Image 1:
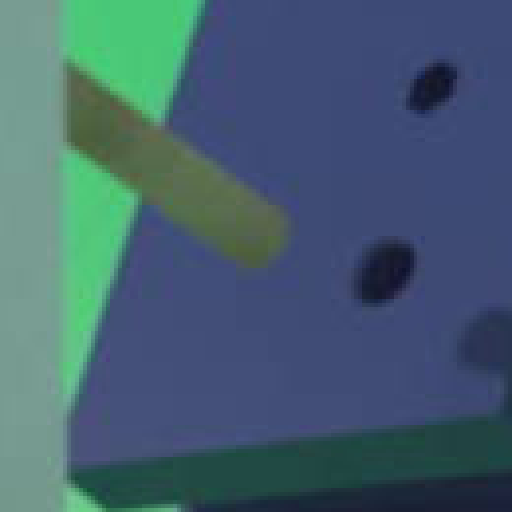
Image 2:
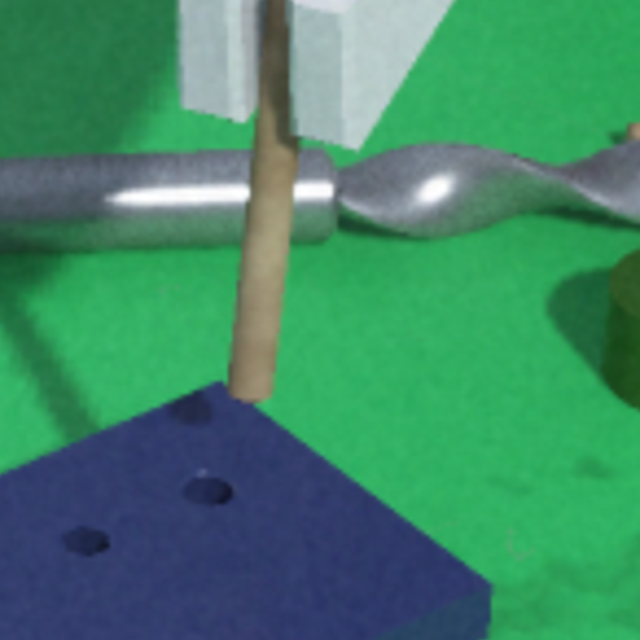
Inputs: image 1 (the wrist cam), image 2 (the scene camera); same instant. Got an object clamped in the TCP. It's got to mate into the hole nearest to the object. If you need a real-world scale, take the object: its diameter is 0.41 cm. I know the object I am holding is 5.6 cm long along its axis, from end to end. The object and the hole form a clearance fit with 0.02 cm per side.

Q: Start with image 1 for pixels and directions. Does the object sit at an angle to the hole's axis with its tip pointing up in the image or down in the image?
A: Up
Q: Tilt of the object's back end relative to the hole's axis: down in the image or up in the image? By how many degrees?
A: 3 degrees down
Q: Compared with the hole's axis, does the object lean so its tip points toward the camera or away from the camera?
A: Away
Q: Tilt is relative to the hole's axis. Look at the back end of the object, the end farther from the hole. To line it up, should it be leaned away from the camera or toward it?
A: Away
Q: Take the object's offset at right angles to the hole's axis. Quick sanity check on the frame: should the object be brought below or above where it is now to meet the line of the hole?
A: Above
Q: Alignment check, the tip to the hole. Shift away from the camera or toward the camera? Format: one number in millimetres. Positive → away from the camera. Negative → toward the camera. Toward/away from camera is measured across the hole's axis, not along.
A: 1.2
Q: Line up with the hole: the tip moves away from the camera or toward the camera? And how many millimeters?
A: 1.2 mm away
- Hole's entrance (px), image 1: (383, 270)
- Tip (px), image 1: (262, 240)
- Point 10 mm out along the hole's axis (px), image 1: (283, 185)
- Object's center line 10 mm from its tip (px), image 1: (159, 167)
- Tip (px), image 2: (249, 392)
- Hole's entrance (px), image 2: (207, 487)
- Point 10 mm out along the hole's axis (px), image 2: (212, 395)
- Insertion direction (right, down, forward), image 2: [0.01, 0.87, 0.49]
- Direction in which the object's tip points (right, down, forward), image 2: [-0.05, 0.92, 0.39]
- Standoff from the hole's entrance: 9.5 mm
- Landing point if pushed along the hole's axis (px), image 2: (244, 479)
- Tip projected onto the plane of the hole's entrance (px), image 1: (358, 320)
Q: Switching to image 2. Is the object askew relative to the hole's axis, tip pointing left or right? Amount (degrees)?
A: 3 degrees left
